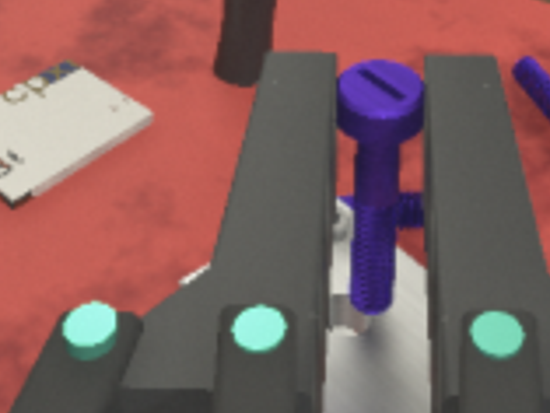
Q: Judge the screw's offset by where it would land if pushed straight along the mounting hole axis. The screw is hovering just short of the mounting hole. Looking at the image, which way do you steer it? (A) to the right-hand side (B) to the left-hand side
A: B

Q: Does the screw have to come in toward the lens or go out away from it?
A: in

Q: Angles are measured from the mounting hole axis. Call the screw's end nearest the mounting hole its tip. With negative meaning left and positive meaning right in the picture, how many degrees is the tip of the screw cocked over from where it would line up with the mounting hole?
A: 4°

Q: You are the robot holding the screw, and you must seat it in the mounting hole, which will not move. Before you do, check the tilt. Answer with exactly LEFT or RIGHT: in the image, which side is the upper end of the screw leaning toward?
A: LEFT

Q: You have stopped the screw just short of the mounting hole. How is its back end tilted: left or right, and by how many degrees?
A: Left, 4°
